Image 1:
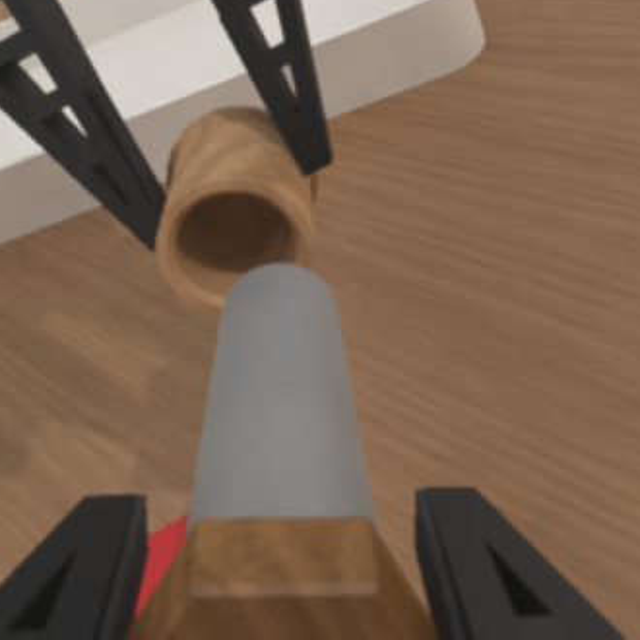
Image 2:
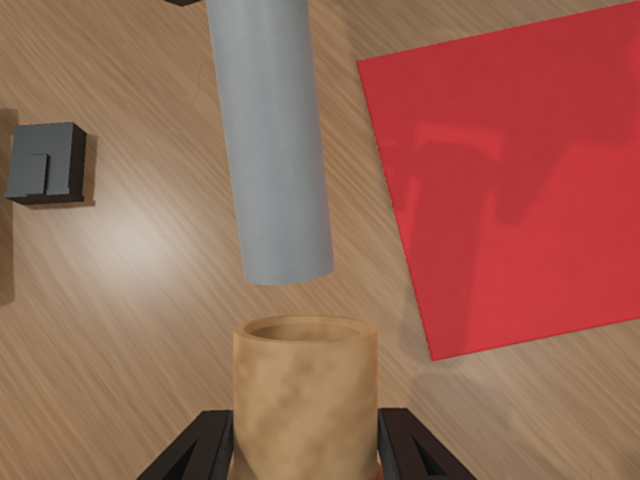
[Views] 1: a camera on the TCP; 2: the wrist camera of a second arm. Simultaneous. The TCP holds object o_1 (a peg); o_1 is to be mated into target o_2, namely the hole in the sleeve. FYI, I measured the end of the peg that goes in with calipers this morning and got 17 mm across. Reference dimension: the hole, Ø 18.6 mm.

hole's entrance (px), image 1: [235, 250]
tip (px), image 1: [279, 318]
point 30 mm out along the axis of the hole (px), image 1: [222, 377]
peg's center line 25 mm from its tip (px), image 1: [280, 400]
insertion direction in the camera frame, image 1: [-0.03, -0.43, 0.90]
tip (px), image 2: [289, 271]
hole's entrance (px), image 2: [305, 326]
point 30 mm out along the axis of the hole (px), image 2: [305, 149]
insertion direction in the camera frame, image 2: [0.00, 1.00, 0.00]
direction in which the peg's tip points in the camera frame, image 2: [0.10, 0.98, 0.19]
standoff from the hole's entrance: 8.8 mm
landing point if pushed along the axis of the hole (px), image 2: [290, 317]
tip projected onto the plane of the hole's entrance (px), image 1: [280, 285]
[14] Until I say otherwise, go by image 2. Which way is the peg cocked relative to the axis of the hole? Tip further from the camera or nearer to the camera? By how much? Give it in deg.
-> 11° further
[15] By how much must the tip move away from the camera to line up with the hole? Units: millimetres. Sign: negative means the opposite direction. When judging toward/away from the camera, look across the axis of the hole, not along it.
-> -8.8
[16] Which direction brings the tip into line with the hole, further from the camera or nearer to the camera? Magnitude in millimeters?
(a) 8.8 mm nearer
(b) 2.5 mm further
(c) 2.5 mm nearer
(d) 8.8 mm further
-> a
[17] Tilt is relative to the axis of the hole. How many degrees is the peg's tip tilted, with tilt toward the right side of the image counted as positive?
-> 6°
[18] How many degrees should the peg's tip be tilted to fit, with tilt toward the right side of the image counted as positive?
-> -6°
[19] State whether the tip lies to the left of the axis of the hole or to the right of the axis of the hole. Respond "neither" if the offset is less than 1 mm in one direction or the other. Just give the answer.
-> left
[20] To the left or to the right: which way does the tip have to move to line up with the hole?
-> right
